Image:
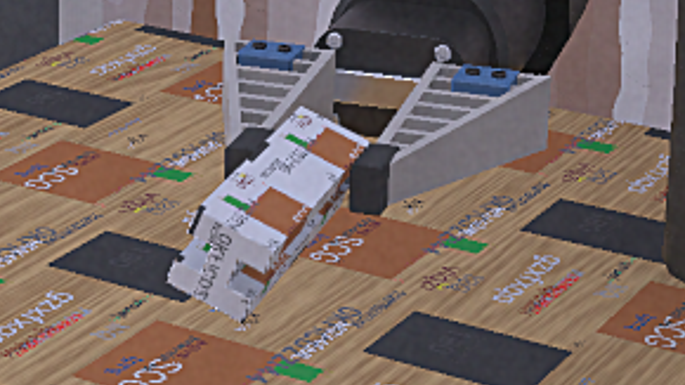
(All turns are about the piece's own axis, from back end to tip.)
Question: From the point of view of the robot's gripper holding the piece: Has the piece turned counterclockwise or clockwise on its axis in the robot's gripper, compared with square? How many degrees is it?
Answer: Counterclockwise, 21°
